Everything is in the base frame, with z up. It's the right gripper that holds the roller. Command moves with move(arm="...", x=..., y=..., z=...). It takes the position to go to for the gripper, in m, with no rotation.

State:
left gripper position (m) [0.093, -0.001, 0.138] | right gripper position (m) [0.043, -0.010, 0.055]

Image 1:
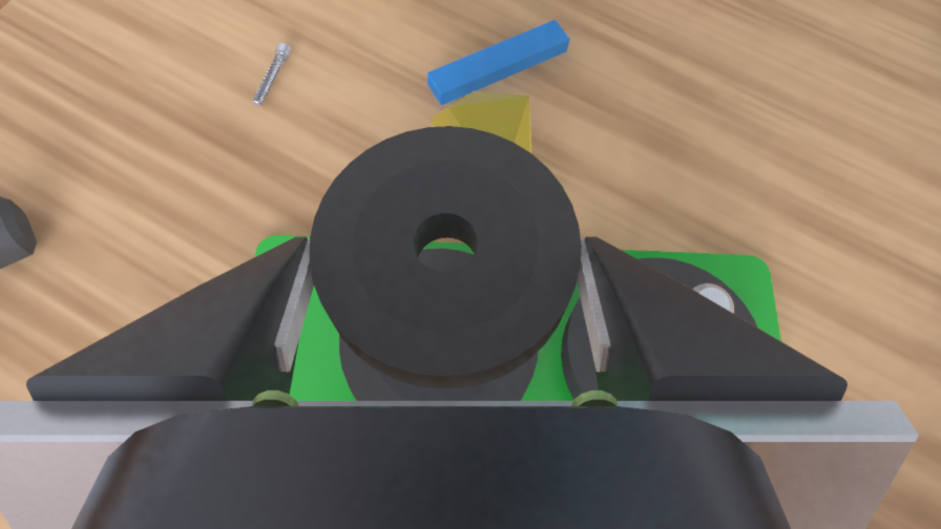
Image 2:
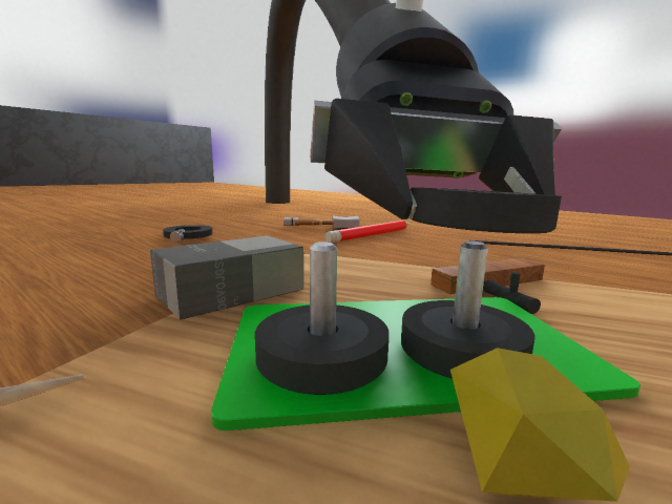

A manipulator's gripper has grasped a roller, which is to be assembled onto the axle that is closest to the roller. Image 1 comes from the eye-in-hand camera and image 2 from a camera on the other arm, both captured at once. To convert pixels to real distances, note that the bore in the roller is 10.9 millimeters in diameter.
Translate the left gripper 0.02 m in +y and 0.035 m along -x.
move(arm="left", x=0.058, y=0.019, z=0.138)
